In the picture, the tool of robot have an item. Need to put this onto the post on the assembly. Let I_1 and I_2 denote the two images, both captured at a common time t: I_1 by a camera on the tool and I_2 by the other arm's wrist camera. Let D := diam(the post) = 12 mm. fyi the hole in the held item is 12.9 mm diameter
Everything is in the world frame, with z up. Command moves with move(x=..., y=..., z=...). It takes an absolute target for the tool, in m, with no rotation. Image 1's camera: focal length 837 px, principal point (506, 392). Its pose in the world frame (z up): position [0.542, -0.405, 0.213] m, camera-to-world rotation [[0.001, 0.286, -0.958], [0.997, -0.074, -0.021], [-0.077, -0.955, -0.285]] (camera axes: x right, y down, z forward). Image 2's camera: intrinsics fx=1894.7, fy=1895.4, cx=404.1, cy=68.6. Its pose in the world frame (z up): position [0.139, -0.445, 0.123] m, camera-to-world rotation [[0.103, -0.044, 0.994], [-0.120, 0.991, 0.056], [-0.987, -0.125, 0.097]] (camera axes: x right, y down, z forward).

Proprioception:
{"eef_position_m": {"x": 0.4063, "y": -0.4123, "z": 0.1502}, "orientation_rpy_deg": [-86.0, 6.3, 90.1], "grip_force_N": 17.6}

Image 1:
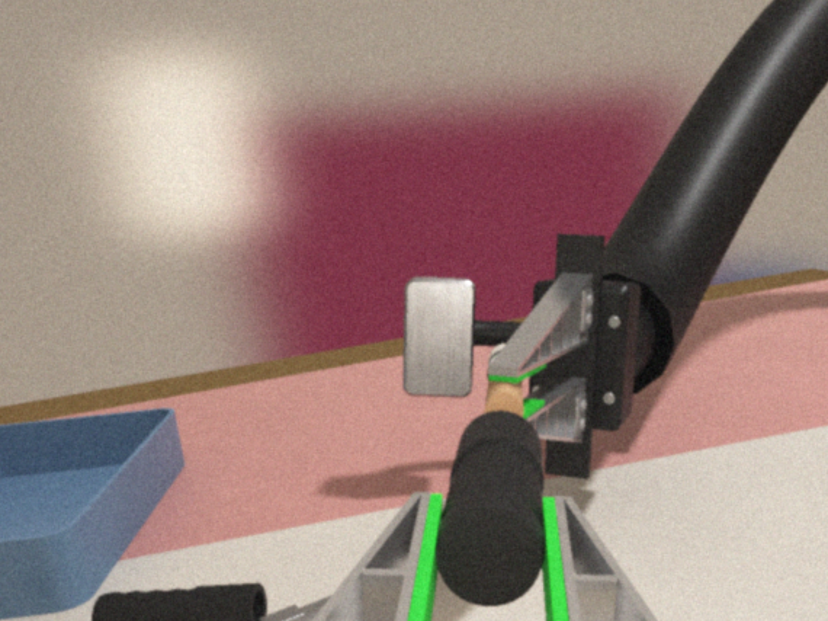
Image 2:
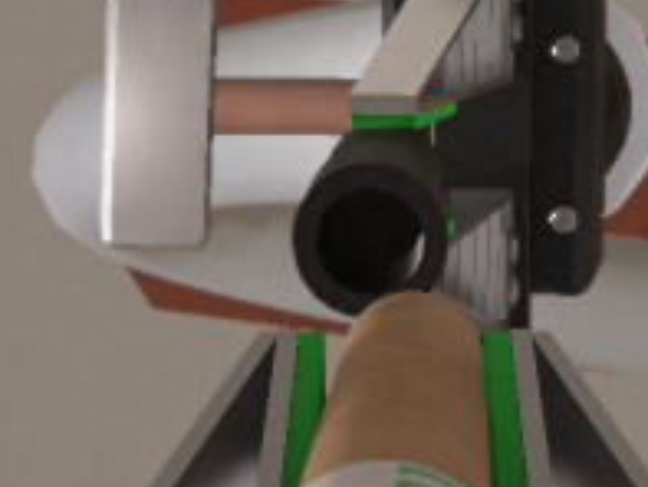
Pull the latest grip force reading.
17.6 N

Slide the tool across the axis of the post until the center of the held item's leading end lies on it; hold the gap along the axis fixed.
move(x=0.4068, y=-0.4124, z=0.1434)
